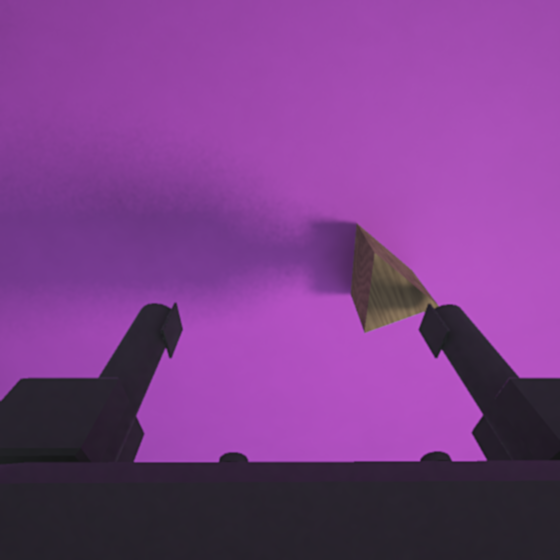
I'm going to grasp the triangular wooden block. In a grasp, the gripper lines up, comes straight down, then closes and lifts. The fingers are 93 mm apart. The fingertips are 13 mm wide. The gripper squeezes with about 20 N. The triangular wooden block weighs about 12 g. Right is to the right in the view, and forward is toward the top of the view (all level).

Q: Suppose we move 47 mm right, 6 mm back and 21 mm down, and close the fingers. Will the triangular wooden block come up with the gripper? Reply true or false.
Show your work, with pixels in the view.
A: Open fingertips: (299, 294) and (501, 295)
Their height above the table: 20 mm
Way in: clear.
The fingers overlap it by 9 mm from their tips.
Width at the pads: 31 mm
Once gripped, the pads press on it head-on.
Weight: about 12 g
Center of mass: (382, 280), 6 mm horizontally from the middle of where it's gripped
The pads can hold that.
Answer: true

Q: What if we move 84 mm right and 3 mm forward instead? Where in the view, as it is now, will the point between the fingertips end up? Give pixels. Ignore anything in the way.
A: (522, 309)

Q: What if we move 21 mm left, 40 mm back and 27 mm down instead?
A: (255, 339)

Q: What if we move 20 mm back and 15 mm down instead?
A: (297, 327)

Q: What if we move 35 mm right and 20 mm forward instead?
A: (407, 271)
